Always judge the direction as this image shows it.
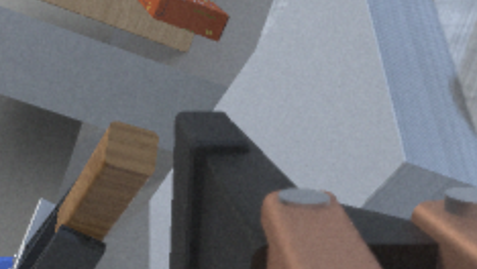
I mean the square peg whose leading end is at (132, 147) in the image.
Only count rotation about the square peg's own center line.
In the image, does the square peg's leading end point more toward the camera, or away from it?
Toward

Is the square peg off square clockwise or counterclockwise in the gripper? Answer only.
Counterclockwise
